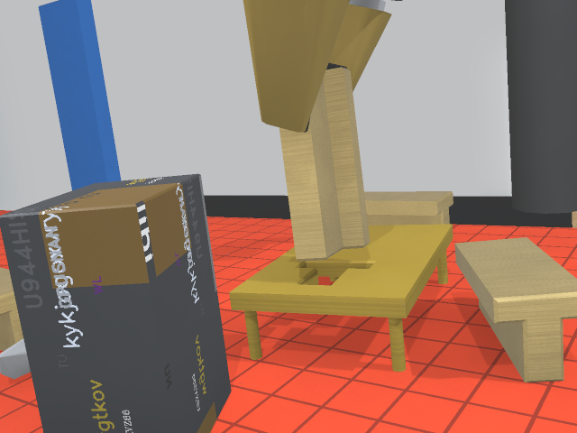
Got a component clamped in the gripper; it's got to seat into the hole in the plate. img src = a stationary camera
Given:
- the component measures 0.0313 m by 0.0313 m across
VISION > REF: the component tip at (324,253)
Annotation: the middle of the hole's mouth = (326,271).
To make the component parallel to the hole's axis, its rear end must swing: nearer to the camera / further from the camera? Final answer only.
nearer

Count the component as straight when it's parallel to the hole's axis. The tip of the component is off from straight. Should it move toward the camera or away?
away
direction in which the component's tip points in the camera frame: [0.13, 0.99, 0.10]
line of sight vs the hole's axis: 73 degrees
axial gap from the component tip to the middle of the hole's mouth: 8.1 mm
